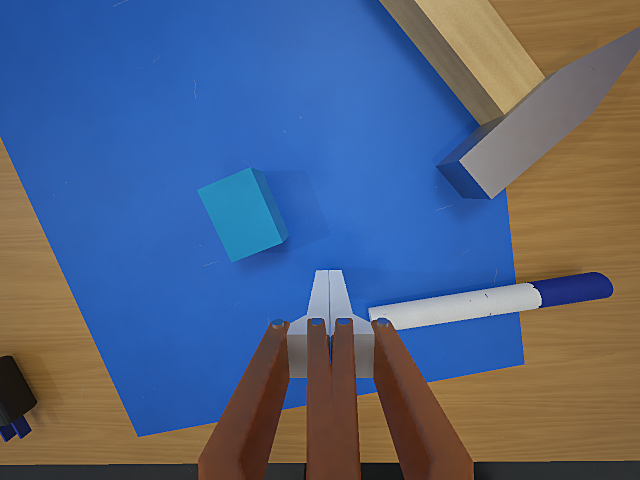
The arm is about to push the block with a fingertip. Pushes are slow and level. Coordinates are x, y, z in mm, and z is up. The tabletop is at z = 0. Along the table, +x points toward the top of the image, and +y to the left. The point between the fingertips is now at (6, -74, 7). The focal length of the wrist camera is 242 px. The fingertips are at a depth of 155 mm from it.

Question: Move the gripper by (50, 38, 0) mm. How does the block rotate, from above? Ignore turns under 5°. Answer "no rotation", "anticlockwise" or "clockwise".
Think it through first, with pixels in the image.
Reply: The push goes from (329, 284) to (266, 206).
In the image, it goes mostly up.
The center of mass is at (247, 214).
The push's line passes right of the center of mass.
Pushing up, right of the center of mass, turns it counterclockwise.
Answer: anticlockwise

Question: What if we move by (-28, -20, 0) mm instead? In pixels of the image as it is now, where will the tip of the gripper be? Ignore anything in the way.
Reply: (359, 325)

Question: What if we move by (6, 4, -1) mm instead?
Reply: (323, 275)

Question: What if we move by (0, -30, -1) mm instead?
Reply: (375, 284)

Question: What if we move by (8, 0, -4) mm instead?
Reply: (329, 270)

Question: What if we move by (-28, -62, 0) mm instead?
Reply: (423, 326)
